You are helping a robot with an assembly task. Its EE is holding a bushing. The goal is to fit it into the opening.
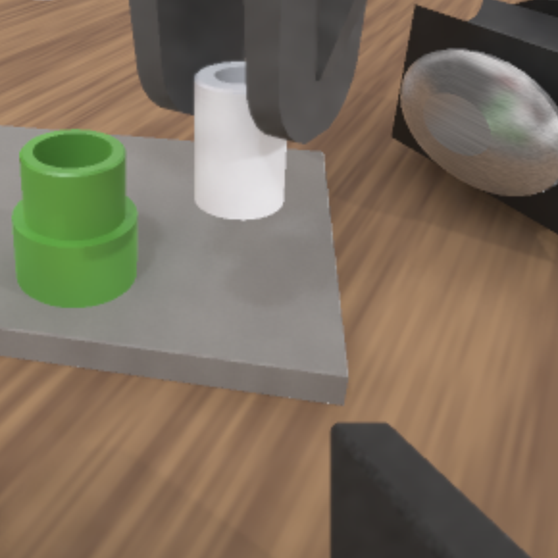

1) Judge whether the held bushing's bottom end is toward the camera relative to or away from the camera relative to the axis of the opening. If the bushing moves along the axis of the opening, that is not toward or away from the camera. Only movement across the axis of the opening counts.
toward
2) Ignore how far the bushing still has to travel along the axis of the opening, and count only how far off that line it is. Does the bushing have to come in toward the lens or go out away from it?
out
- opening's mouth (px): (72, 150)
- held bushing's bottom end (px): (238, 198)
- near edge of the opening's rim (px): (68, 168)
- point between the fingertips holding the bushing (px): (246, 118)
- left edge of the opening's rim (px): (32, 149)
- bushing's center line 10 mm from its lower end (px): (240, 134)
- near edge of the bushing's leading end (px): (243, 219)
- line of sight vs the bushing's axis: 62°
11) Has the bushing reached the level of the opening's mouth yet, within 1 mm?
yes
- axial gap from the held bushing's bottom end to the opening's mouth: 0.5 mm
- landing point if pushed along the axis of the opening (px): (238, 200)
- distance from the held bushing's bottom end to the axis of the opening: 30.1 mm
